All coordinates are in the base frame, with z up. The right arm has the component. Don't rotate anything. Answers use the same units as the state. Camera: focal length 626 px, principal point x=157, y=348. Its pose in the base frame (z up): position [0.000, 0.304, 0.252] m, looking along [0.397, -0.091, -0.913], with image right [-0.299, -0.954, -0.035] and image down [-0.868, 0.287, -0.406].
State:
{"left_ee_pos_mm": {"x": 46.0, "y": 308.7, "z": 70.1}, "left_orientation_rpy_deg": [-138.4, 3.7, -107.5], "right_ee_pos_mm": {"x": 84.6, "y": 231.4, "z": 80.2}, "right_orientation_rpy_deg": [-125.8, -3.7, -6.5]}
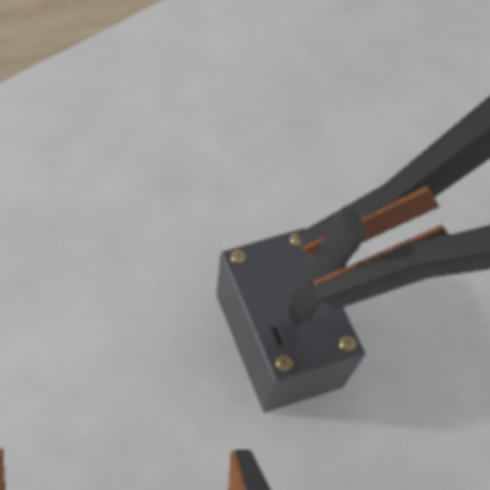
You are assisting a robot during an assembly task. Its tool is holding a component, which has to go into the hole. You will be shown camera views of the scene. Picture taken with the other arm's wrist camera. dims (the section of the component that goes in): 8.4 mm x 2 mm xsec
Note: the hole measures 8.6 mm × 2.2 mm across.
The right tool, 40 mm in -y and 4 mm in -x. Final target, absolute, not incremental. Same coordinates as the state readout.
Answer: {"x": 80.6, "y": 191.4, "z": 80.2}
